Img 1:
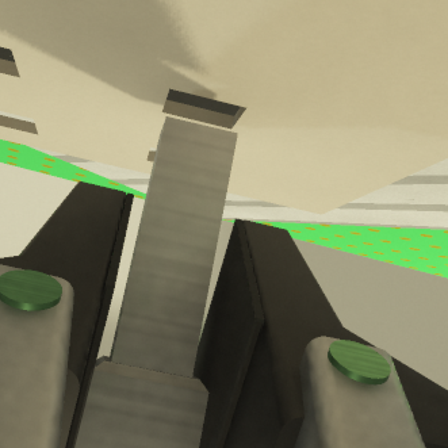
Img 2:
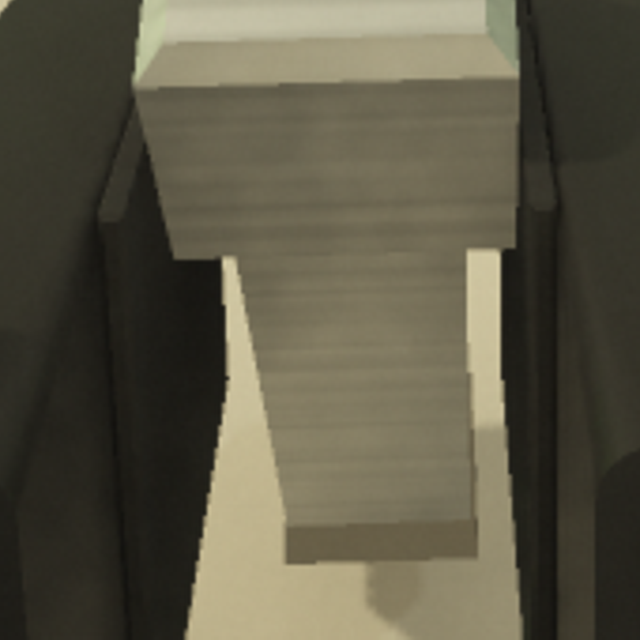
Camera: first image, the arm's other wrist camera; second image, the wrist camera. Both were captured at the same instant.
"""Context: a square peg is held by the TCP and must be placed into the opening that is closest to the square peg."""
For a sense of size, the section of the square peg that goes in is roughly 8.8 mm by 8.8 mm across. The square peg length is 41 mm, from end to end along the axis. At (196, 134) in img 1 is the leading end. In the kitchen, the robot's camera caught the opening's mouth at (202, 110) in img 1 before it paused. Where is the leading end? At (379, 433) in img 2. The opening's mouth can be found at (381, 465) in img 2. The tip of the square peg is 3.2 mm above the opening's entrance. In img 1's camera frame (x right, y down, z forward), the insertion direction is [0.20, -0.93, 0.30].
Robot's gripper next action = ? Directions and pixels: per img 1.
It's lined up and straight, so guide it straight in.
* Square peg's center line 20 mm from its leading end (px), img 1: (163, 296)
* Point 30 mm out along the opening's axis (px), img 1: (149, 357)
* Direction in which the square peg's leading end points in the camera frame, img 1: [0.19, -0.94, 0.30]
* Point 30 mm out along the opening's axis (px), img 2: (355, 140)
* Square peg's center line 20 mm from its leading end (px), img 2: (359, 226)
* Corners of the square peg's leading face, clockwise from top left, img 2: (293, 352), (464, 346), (470, 519), (287, 526)
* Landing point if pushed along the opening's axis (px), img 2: (381, 460)
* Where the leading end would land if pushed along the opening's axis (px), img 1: (202, 110)
